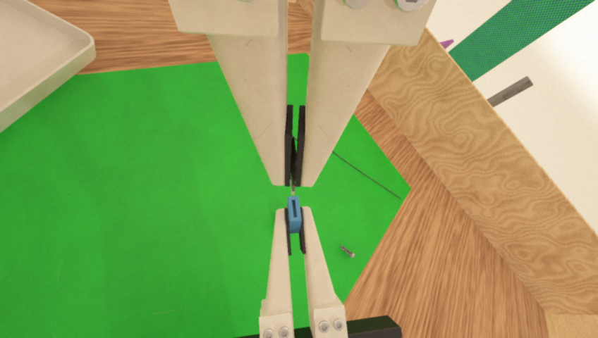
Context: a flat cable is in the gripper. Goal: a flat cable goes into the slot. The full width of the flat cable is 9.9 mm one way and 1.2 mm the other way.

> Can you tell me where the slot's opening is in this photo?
(294, 208)
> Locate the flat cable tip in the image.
(291, 184)
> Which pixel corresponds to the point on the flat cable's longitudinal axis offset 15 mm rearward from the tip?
(293, 168)
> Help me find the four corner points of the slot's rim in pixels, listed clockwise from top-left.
(291, 199), (294, 199), (296, 216), (293, 217)
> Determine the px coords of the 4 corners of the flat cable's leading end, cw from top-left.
(289, 175), (291, 175), (294, 194), (291, 195)
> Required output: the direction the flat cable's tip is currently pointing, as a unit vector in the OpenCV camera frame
[-0.06, 0.48, 0.87]
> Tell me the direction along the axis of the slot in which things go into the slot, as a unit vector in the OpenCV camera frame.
[-0.06, 0.53, 0.85]
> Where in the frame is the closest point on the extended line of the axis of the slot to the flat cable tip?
(297, 182)
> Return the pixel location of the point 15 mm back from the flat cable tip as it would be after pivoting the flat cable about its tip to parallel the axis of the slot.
(293, 167)
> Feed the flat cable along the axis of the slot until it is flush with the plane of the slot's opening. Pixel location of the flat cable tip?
(290, 209)
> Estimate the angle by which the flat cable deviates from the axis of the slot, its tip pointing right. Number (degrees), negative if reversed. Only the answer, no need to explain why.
0
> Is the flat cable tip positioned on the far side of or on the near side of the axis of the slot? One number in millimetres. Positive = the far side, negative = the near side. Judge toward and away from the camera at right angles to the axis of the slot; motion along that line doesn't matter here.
-1.2
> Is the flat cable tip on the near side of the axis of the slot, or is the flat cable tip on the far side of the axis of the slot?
Near side
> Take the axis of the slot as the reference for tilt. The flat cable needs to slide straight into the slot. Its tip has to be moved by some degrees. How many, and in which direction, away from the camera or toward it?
3 degrees, toward the camera.
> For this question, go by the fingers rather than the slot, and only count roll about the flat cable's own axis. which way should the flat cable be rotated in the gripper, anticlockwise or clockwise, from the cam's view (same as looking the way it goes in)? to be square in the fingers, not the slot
clockwise
